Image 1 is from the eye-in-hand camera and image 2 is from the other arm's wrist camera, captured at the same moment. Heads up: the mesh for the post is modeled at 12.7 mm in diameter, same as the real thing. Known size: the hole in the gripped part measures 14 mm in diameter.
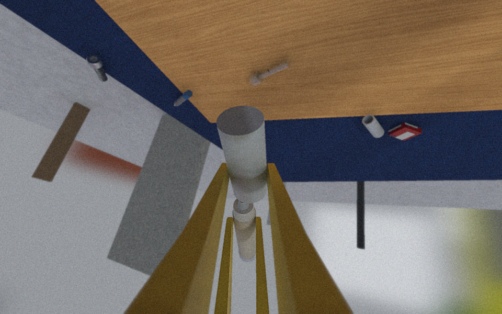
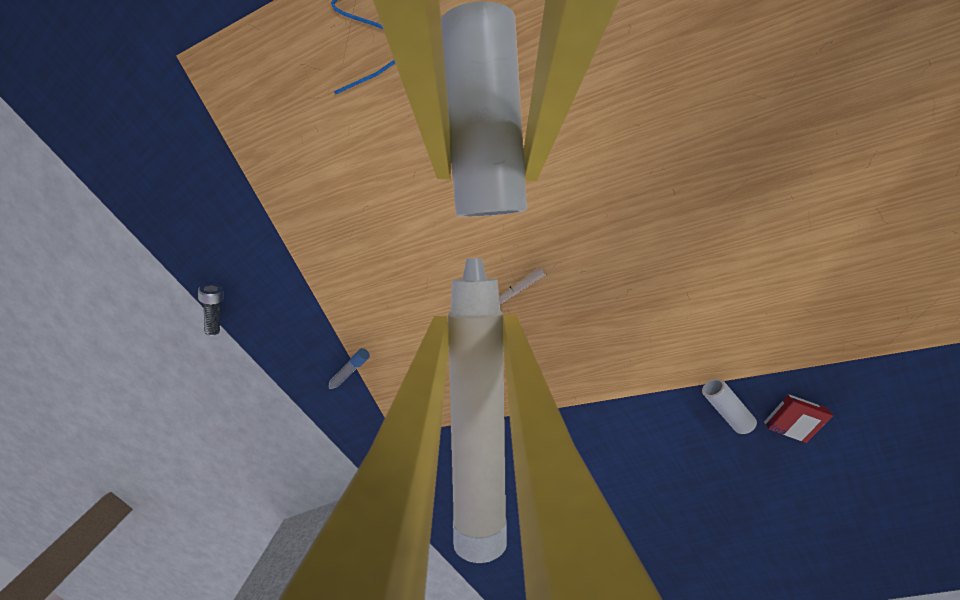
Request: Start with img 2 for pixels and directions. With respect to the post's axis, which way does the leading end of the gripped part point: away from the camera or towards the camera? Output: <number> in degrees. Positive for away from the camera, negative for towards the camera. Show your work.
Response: If it were straight, the gripped part would be seen about 94° from end-on
It's seen about 94° from end-on
Its rear end leans 94 - 94 = 0°
=> 0
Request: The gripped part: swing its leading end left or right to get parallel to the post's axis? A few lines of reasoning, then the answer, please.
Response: Leading end at [491, 213]
30 mm back along its center line: [482, 86]
If it were straight, that would be at [489, 86]
The difference has a component of 7.1 px left
At about 4.18 px/mm, that's 7.1 / 4.18 = 1.7 mm
Its rear end leans asin(1.7 / 30) = 3° that way, so its leading end points right
=> Left
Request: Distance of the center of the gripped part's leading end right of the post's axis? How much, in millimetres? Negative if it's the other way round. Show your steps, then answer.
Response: Leading end at [491, 213], post at [474, 258]
Gap along the axis ≈ 11.0 mm
Pushed straight on, it lands at [492, 258]
Its miss has a component of 17.9 px right
Scale that way ≈ 3.98 px/mm
Offset = 17.9 / 3.98 = 4.5 mm
=> 4.5
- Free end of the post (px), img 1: [242, 199]
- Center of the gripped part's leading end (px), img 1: [250, 188]
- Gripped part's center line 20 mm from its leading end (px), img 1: [246, 162]
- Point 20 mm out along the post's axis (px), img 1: [240, 177]
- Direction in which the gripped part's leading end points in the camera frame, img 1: [0.08, 0.68, 0.73]
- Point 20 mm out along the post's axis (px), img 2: [472, 176]
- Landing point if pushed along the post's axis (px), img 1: [251, 200]
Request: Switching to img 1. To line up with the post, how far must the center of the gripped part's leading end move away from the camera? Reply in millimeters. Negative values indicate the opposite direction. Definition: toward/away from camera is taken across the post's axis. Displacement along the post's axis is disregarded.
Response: 0.7
